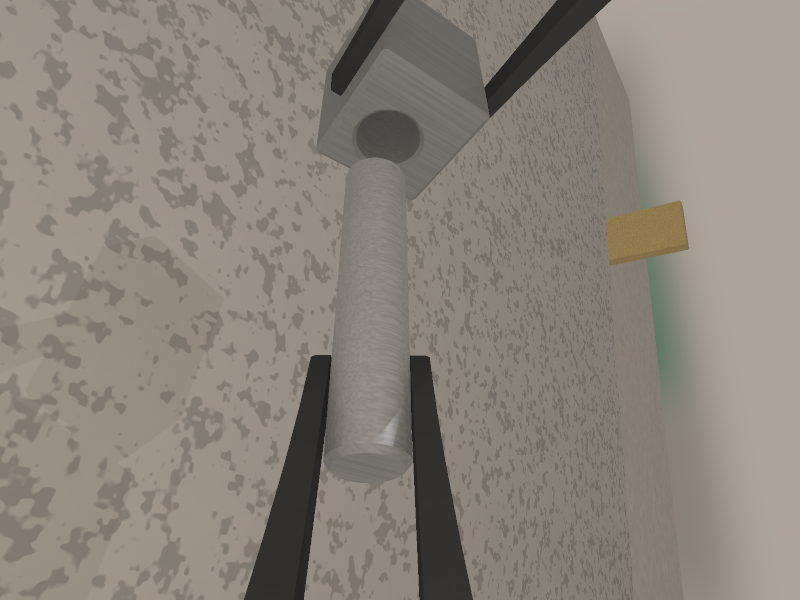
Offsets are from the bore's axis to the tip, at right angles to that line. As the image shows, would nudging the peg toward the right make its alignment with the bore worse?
No
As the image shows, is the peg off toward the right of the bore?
No
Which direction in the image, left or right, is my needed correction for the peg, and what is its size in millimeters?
Right, 3.6 mm
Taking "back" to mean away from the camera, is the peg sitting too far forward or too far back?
too far back
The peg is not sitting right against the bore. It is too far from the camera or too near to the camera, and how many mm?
Too far from the camera, by 5.1 mm.
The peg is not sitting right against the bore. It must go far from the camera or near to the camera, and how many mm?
Near to the camera, by 5.1 mm.
